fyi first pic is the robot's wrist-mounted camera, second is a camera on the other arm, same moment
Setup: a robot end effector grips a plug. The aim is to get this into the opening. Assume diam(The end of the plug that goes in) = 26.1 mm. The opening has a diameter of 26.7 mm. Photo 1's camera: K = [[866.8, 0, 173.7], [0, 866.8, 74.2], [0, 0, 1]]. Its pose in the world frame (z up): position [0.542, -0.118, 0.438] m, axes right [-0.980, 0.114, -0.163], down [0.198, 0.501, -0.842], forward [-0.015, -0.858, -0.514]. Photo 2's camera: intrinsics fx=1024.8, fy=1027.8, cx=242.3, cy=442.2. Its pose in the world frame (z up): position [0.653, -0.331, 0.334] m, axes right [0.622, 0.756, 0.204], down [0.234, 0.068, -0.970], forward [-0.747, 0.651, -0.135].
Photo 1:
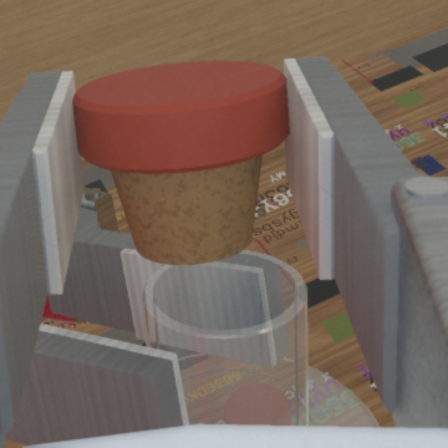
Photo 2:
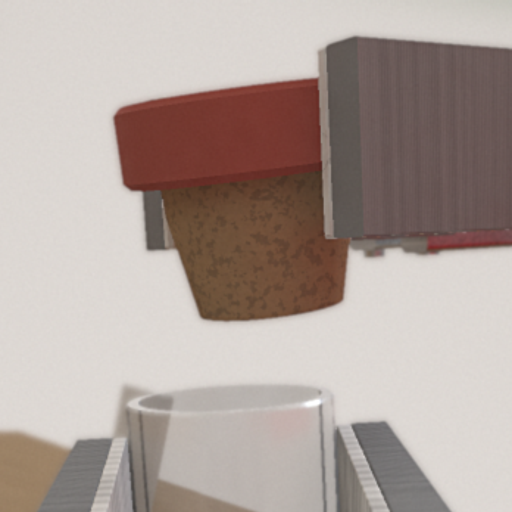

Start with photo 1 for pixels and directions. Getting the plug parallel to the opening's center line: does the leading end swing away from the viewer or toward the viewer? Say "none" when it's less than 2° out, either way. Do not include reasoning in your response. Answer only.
away

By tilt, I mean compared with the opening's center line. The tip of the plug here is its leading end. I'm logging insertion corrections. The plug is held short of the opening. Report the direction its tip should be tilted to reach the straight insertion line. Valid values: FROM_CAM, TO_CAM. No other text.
FROM_CAM

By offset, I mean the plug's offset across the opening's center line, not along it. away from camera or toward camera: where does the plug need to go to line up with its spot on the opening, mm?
away from camera, 5 mm

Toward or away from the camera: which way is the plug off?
Toward the camera

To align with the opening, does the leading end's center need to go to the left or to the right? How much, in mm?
right, 5 mm

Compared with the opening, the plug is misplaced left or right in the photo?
Left

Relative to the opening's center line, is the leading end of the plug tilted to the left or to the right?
right

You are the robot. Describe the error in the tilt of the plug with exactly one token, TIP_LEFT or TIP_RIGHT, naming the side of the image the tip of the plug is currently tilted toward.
TIP_RIGHT

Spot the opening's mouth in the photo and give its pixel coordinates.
(224, 288)

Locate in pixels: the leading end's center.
(194, 240)

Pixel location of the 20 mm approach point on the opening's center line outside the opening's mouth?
(220, 190)

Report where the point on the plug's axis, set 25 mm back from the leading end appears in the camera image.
(180, 103)

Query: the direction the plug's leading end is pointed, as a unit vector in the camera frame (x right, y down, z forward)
[0.10, 0.98, 0.19]

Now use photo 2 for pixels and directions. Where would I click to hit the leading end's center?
(271, 307)

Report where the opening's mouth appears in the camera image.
(229, 396)

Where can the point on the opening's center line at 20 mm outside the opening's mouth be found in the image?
(221, 256)

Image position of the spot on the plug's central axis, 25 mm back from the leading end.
(250, 123)

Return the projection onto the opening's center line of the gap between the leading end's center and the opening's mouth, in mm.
13 mm

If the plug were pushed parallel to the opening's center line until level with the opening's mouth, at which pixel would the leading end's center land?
(275, 395)

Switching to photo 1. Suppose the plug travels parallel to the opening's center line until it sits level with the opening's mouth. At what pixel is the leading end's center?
(197, 303)
